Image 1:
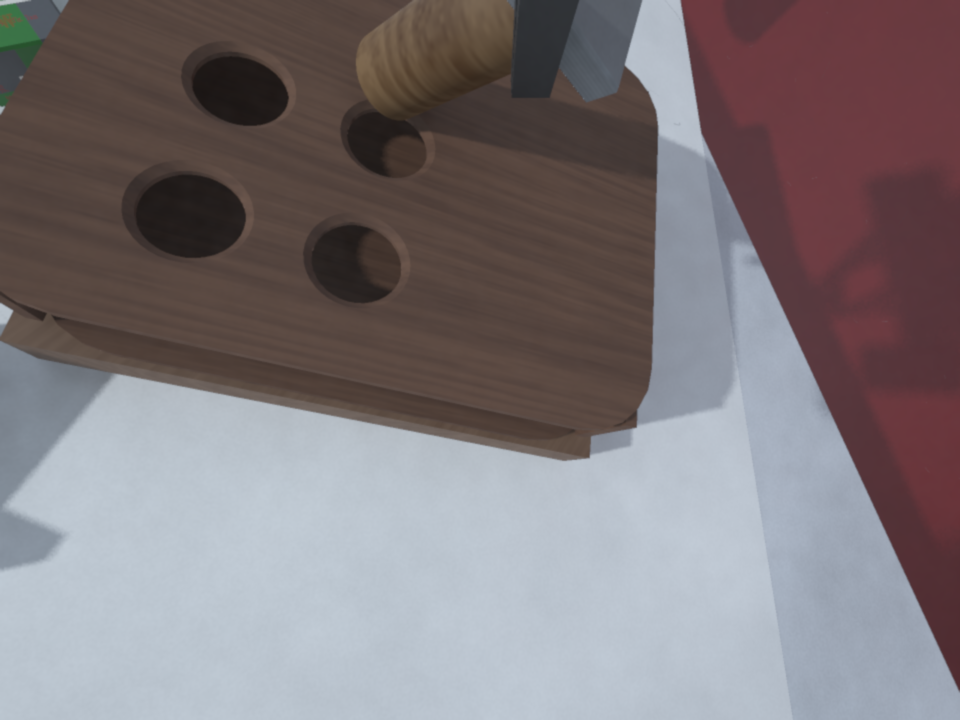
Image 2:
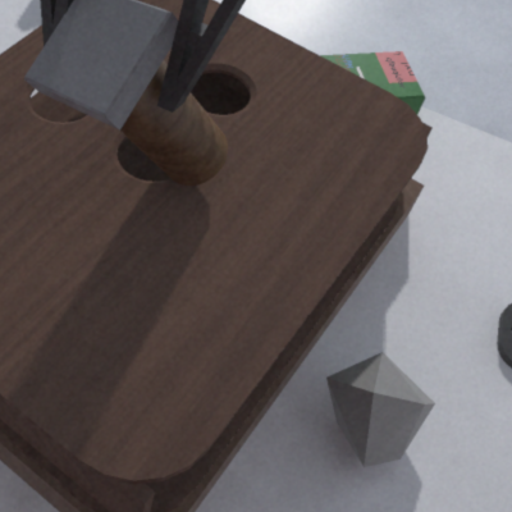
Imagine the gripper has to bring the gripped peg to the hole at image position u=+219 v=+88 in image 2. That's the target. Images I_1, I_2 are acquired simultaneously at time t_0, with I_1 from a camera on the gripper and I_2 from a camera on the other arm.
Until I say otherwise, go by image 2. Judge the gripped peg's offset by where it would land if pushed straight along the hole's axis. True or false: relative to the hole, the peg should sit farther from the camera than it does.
True
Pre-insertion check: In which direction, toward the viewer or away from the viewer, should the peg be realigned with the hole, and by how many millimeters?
Away from the viewer, 29.2 mm
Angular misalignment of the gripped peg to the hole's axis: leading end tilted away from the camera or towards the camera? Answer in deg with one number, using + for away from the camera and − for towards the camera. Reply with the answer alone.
+20
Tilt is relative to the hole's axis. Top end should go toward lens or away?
away
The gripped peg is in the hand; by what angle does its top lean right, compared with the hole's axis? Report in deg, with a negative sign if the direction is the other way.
-26
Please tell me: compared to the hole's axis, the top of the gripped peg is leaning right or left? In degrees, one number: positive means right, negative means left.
-26
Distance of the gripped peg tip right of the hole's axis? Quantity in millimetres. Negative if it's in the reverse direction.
-2.3
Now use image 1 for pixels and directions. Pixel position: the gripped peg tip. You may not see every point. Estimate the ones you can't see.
(386, 79)
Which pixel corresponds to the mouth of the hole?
(240, 84)
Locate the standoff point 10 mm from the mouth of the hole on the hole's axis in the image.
(233, 40)
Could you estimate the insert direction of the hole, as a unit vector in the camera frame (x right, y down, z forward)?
[-0.33, 0.25, 0.91]
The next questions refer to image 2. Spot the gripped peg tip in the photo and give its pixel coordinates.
(198, 157)
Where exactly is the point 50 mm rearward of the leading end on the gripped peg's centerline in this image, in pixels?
(102, 54)
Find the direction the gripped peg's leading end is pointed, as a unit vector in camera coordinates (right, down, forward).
[0.42, 0.37, 0.83]
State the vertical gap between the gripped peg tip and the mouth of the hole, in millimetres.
3.6 mm
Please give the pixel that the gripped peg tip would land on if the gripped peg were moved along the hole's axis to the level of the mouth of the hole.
(196, 166)
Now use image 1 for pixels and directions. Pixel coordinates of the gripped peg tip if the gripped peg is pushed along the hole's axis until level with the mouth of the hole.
(384, 92)
